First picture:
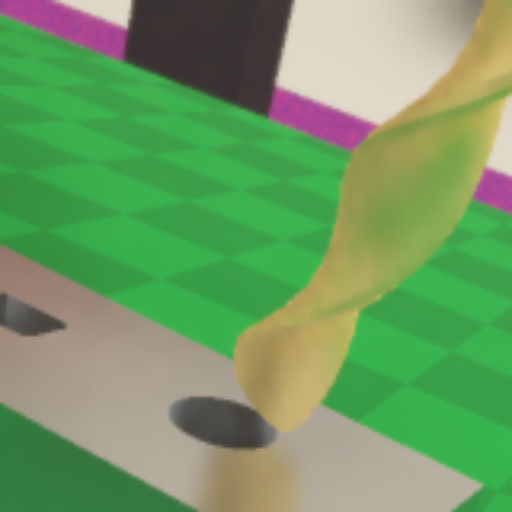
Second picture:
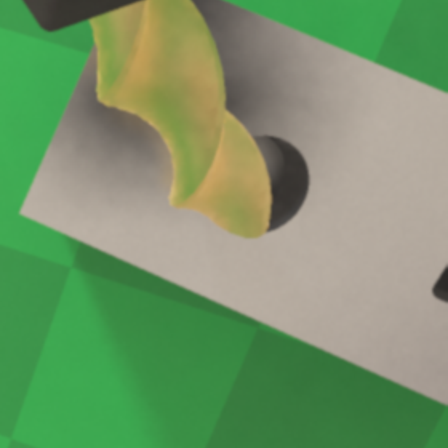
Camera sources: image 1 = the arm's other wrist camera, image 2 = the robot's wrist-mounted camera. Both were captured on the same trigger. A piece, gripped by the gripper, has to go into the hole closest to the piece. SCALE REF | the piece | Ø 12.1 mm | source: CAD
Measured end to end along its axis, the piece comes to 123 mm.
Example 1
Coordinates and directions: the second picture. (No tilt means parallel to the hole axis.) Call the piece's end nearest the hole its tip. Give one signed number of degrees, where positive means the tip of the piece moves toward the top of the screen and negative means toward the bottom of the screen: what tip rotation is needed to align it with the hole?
23.7
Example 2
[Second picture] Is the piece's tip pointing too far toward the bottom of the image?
Yes
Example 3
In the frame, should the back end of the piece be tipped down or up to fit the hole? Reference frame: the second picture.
down
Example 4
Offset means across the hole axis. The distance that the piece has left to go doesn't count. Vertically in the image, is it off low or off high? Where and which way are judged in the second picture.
Low
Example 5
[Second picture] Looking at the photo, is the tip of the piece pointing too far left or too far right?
It's pointing too far right.
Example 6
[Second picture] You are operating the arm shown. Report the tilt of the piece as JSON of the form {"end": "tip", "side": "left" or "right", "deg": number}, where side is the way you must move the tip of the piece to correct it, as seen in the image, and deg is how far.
{"end": "tip", "side": "left", "deg": 16.2}
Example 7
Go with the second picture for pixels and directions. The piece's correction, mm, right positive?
3.5 mm
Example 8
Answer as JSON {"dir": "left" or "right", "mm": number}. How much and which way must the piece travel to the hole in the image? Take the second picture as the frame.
{"dir": "right", "mm": 3.5}
